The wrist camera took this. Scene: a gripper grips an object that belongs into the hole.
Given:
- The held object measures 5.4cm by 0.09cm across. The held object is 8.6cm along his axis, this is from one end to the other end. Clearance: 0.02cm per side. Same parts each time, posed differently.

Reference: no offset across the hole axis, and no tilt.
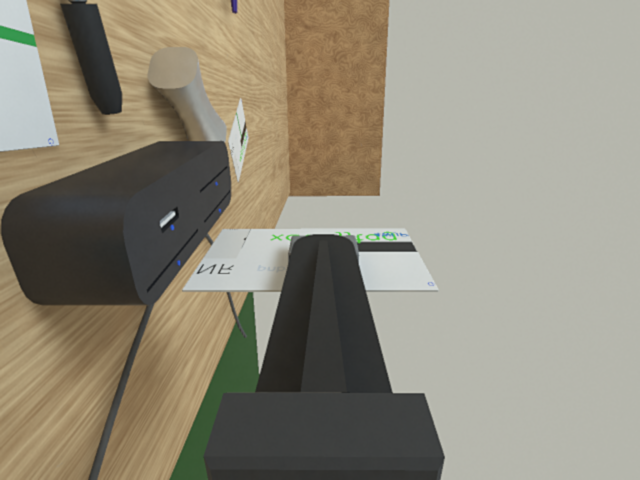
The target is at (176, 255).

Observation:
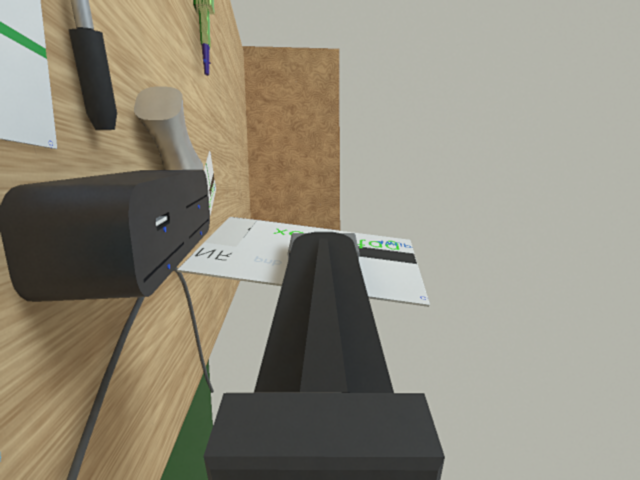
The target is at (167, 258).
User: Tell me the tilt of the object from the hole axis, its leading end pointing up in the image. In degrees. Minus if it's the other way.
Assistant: 9
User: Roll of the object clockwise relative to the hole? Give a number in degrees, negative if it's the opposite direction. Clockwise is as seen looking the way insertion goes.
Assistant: -11

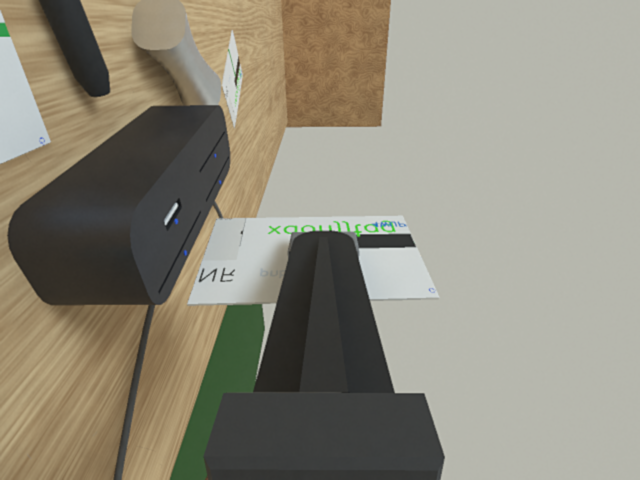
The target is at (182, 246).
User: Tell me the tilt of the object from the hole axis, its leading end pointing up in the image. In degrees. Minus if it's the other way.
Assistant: -1
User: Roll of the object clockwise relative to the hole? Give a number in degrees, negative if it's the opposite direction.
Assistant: 1

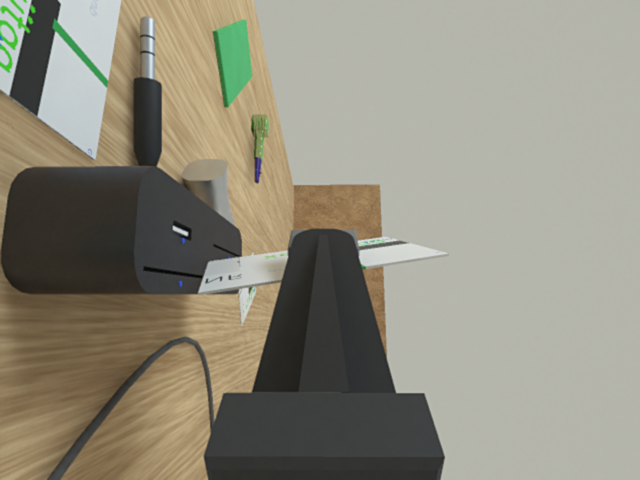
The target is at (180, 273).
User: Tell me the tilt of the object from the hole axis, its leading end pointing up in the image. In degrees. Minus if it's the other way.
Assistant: -9
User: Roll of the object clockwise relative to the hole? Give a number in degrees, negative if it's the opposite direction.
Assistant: -16

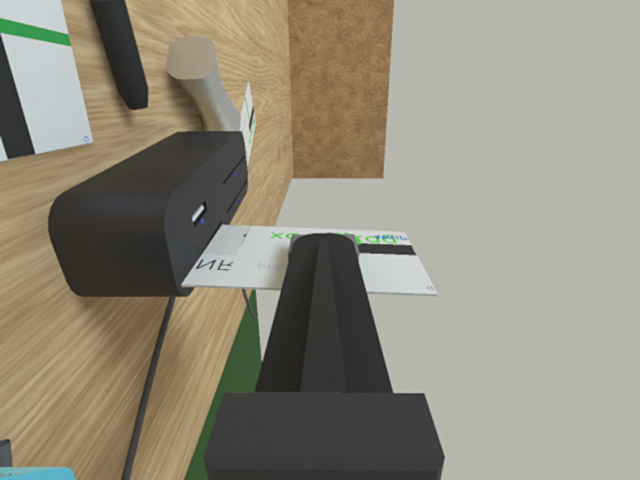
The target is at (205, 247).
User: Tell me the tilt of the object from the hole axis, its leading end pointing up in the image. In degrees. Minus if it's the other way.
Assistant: 2
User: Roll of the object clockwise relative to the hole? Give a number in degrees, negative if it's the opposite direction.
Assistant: 3

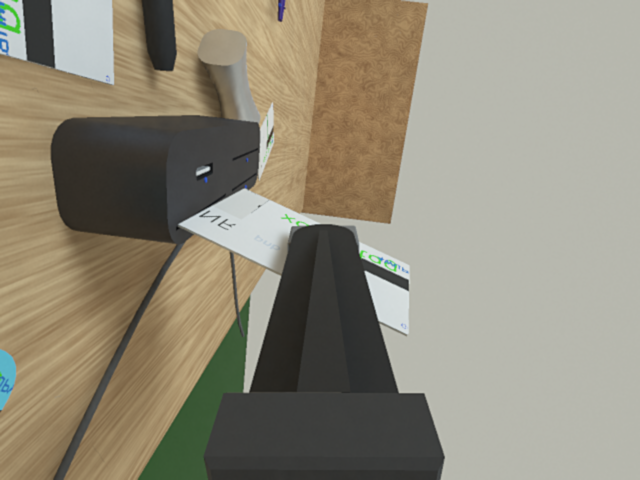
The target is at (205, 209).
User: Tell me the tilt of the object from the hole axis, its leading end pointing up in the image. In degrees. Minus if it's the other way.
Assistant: 18
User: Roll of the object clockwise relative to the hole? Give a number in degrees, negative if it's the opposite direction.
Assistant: -4

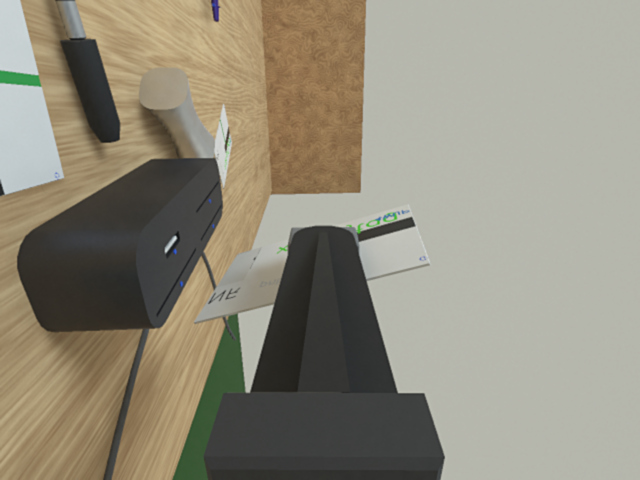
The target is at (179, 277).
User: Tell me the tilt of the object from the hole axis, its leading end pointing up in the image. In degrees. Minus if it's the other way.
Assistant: -12
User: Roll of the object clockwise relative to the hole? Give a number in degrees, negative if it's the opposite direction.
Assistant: 1

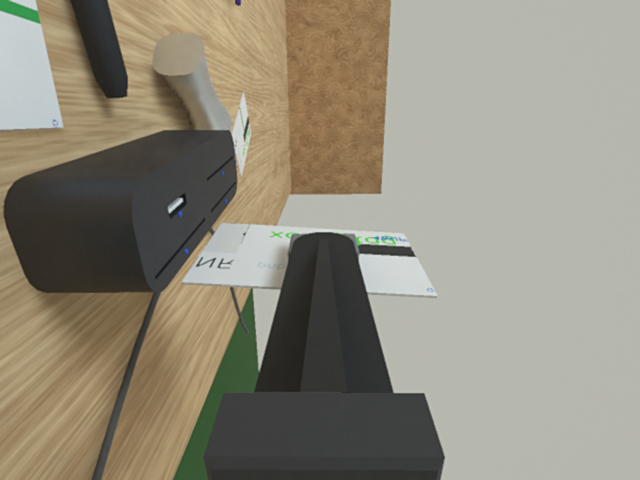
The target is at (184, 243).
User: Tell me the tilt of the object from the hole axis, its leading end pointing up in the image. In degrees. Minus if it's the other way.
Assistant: 3
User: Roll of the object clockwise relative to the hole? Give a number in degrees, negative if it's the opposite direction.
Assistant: 0
